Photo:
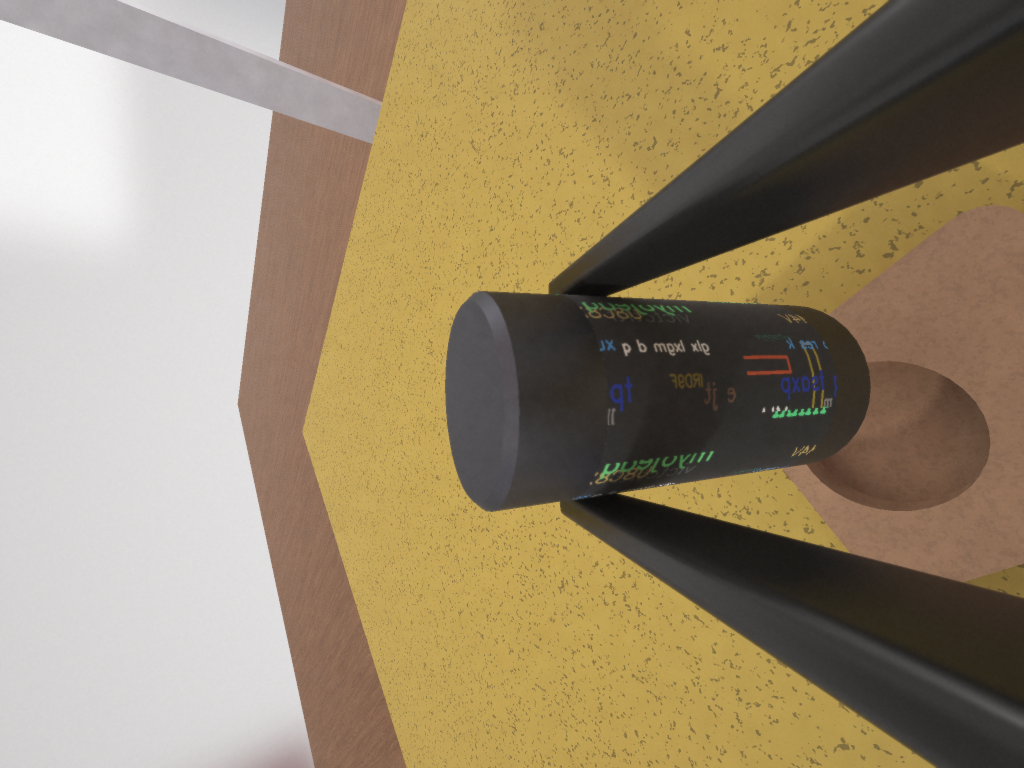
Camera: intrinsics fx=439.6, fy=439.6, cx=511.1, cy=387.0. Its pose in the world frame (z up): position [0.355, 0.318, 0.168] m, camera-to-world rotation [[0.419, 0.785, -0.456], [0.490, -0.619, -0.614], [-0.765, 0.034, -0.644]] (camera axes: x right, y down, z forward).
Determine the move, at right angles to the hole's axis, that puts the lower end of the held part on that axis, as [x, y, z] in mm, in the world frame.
[22.6, -0.6, 0.0]
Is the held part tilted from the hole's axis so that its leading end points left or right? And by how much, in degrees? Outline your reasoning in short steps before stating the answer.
Leading end at x=786, y=385
50 mm back along its center line: x=647, y=392
If it were straight, that would be at x=703, y=392
The difference has a component of 61.8 px left
At about 3.96 px/mm, that's 61.8 / 3.96 = 15.6 mm
Its rear end leans asin(15.6 / 50) = 18° that way, so its leading end points right
Answer: Right, 18°
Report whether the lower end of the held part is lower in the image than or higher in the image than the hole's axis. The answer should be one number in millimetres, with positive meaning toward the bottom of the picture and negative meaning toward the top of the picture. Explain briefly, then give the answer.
Leading end at x=786, y=385, hole at x=880, y=435
Gap along the axis ≈ 43.8 mm
Pushed straight in, it lands at x=831, y=381
Its miss has a component of 50.7 px toward the top of the picture
Scale that way ≈ 2.89 px/mm
Offset = 50.7 / 2.89 = 17.5 mm
Answer: -17.5
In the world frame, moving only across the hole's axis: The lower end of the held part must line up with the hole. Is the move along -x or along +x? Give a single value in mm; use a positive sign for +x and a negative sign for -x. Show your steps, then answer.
Move right ≈ 14.3 mm, along [0.65, 0.76, 0.00]
Move toward the bottom of the picture ≈ 17.6 mm, along [0.76, -0.65, 0.00]
x: 14.3 × 0.65 + 17.6 × 0.76 = 22.7 mm
Answer: +22.7
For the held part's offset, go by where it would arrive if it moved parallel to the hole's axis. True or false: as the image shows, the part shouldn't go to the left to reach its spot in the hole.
True
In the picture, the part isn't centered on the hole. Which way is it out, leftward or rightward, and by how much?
Leftward, 14.3 mm
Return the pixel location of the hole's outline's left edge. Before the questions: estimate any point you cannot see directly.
x=795, y=427
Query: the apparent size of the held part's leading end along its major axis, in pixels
144 px
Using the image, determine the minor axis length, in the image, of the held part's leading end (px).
138 px
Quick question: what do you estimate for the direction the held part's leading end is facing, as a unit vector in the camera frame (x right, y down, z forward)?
[0.93, -0.04, 0.37]
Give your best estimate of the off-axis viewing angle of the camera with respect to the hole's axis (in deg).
12°
